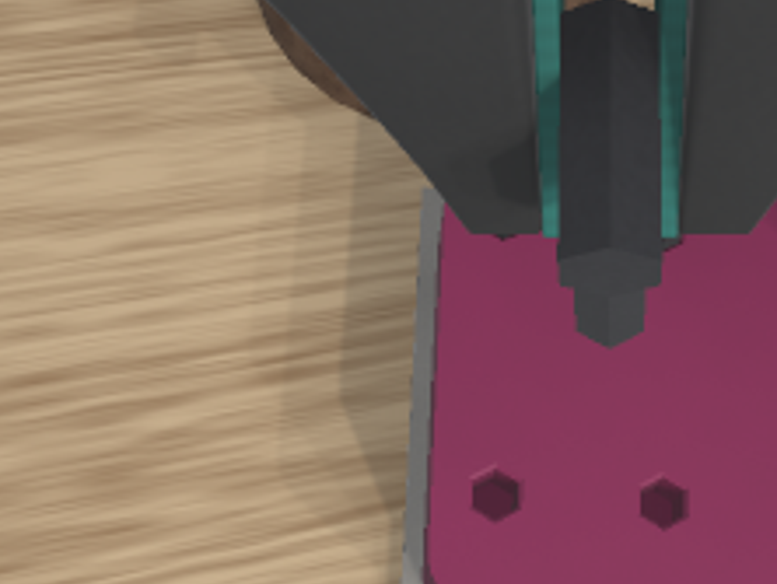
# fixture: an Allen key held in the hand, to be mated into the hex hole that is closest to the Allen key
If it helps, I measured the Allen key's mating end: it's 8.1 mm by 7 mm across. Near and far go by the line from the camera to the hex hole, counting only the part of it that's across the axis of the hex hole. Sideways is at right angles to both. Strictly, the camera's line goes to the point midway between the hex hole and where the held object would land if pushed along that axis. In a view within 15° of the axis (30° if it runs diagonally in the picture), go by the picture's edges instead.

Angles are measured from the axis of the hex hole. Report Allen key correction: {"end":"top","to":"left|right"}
{"end":"top","to":"right"}
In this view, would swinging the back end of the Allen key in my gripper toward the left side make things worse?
Yes
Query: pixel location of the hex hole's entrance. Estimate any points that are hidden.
(495, 493)
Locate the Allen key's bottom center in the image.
(609, 315)
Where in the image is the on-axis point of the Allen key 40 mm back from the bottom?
(609, 107)
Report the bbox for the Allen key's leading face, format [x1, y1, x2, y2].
[580, 286, 638, 344]
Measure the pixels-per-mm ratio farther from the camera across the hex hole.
5.9
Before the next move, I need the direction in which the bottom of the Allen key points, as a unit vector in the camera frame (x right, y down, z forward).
[0.01, 0.33, 0.95]
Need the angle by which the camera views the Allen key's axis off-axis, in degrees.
23°
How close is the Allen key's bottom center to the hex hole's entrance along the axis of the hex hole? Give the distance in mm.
82 mm
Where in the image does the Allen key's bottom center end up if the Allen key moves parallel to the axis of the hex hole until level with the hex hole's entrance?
(518, 500)
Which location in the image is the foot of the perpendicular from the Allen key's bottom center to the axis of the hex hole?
(574, 303)
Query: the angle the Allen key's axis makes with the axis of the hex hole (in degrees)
11°
